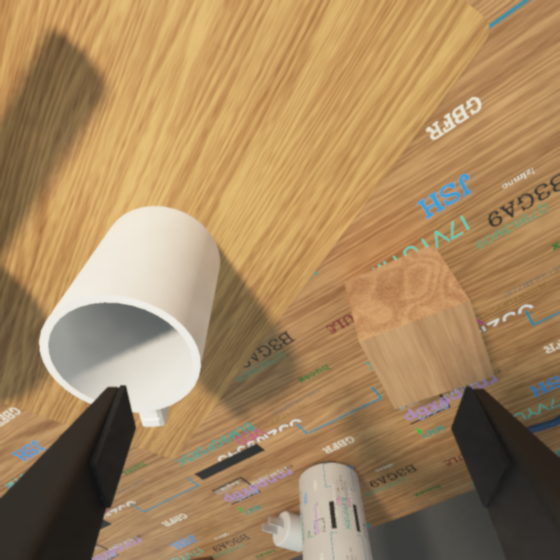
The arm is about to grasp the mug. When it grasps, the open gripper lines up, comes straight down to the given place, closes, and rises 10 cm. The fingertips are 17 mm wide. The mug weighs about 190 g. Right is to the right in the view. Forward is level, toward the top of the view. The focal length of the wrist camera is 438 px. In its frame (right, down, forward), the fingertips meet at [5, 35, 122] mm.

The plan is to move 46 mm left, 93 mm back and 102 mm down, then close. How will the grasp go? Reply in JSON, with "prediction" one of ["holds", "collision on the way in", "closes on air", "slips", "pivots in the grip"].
{"prediction": "holds"}

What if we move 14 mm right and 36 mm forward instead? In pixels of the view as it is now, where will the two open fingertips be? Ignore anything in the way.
[162, 299] and [547, 303]
